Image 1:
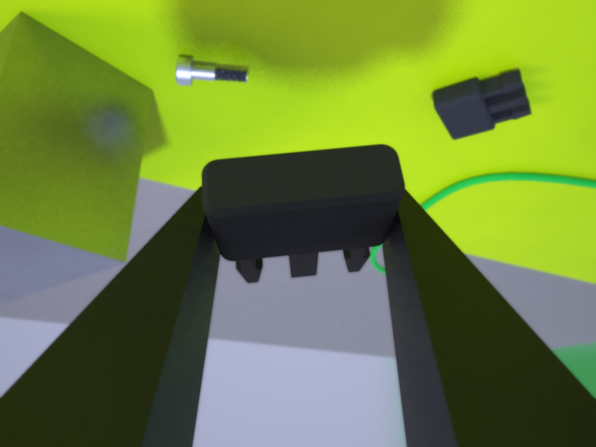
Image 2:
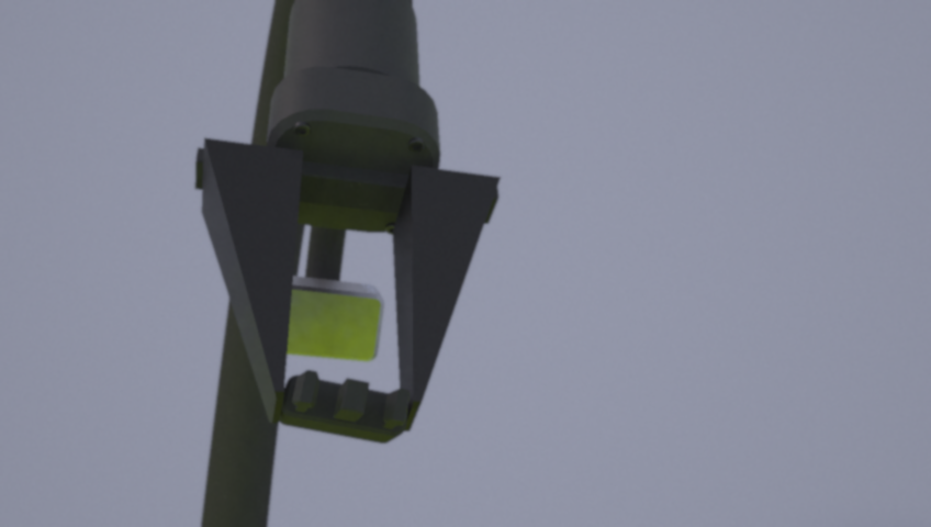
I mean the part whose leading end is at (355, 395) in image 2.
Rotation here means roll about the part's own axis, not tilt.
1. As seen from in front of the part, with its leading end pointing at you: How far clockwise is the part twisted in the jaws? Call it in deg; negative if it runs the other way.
+7.1
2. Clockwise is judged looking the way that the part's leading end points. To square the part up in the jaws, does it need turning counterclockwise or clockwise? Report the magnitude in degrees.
clockwise, 7.1 degrees
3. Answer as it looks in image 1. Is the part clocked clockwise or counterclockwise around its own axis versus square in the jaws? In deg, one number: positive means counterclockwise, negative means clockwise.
+7.1
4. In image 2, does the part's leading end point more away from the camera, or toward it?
toward
